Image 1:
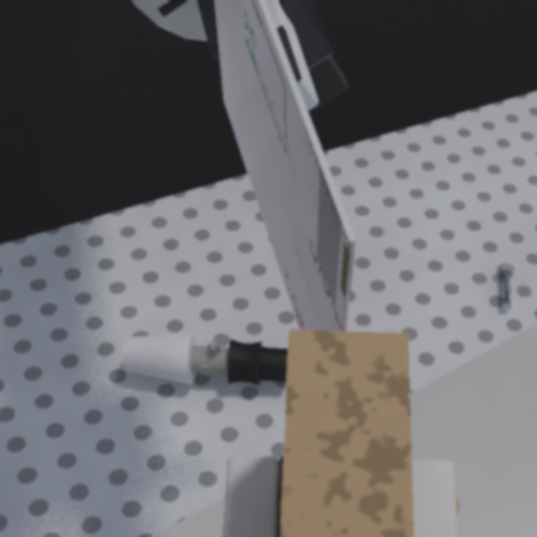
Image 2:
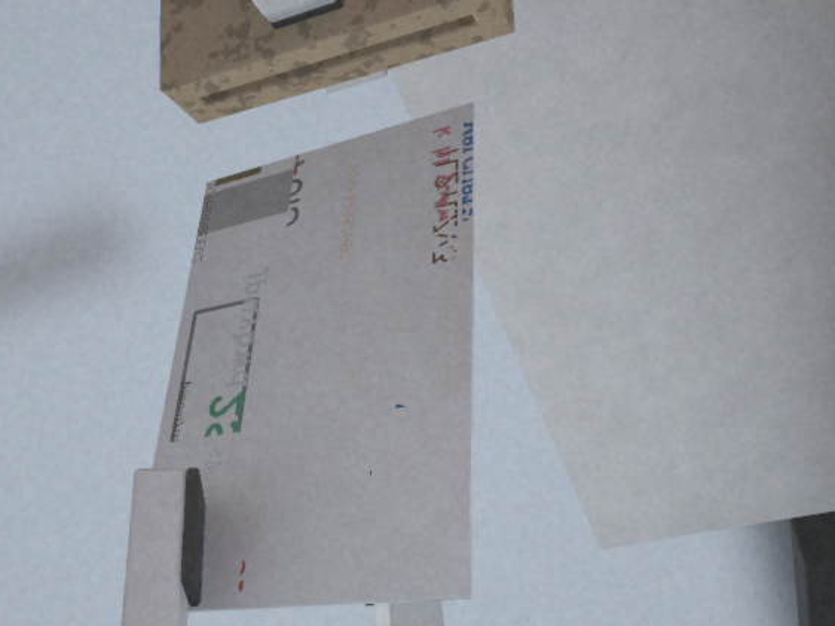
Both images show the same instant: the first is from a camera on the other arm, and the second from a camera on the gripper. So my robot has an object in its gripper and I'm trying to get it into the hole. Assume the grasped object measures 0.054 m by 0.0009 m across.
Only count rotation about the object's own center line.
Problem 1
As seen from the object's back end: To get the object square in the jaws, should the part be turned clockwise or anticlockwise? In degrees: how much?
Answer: 30 deg clockwise
